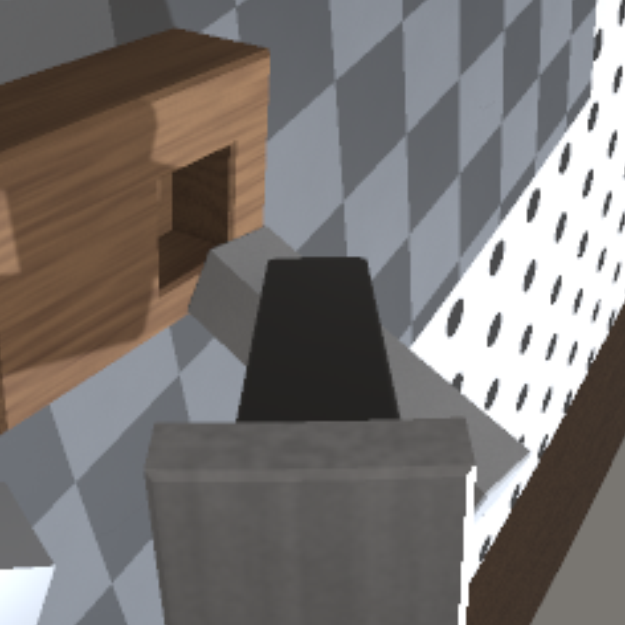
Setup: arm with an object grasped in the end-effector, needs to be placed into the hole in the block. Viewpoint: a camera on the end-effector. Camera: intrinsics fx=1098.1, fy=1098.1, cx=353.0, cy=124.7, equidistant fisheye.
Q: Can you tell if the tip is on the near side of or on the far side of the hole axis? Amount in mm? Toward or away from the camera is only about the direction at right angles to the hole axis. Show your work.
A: Tip at (224, 266), hole at (198, 217)
Gap along the axis ≈ 9.5 mm
Pushed straight in, it lands at (180, 250)
Its miss has a component of 6.2 px to the near side
Scale that way ≈ 3.1 px/mm
Offset = 6.2 / 3.1 = 2.0 mm
So: 2.0 mm to the near side

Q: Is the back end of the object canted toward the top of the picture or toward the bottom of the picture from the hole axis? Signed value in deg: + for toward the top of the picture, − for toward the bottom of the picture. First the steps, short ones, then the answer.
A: Tip at (224, 266)
50 mm back along its center line: (445, 462)
If it were straight, that would be at (497, 356)
The difference has a component of 118.6 px toward the bottom of the picture
At about 6.47 px/mm, that's 118.6 / 6.47 = 18.3 mm
Its back end leans asin(18.3 / 50) = 21° that way, so its tip points toward the top of the picture
So: -21
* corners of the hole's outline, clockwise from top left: (161, 181), (233, 145), (231, 249), (161, 292)
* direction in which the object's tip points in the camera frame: [-0.72, -0.57, 0.39]
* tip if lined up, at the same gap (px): (242, 232)
